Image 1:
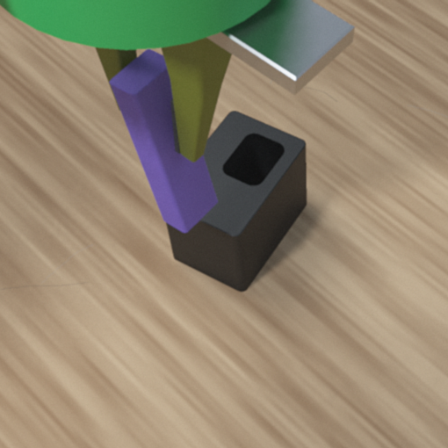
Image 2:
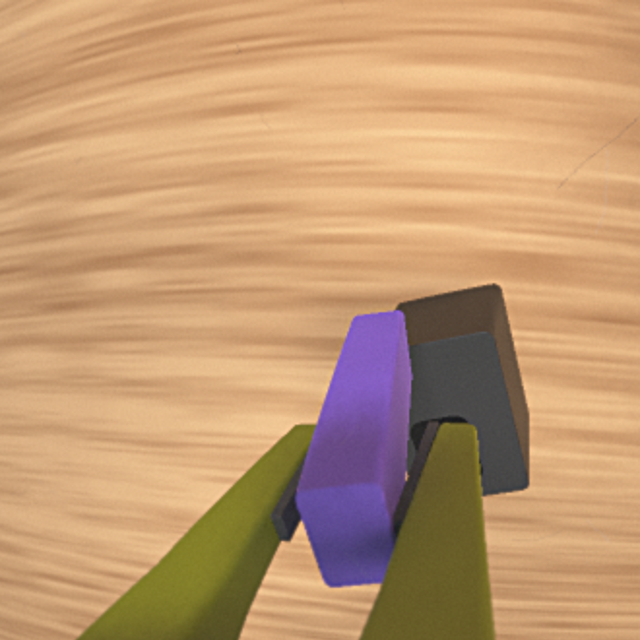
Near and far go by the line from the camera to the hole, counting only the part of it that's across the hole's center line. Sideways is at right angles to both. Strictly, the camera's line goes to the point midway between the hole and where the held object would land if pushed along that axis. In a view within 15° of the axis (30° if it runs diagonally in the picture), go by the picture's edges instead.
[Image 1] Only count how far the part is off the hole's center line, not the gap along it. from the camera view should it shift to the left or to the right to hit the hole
to the right
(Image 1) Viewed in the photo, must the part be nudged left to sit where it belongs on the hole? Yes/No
No
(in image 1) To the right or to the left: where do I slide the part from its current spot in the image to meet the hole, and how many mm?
To the right, 24.3 mm
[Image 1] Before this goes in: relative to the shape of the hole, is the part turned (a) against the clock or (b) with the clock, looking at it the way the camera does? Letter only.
b
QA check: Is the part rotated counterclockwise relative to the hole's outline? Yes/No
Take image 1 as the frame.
No
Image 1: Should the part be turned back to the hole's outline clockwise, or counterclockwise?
counterclockwise
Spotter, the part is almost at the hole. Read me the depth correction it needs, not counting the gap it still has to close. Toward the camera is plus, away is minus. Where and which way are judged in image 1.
-33.4 mm
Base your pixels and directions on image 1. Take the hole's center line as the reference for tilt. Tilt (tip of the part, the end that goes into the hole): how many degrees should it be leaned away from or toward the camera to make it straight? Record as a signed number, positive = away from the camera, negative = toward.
5°
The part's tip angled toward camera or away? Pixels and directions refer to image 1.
toward
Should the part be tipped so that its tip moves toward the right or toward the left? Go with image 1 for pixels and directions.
Its tip should move toward the left.
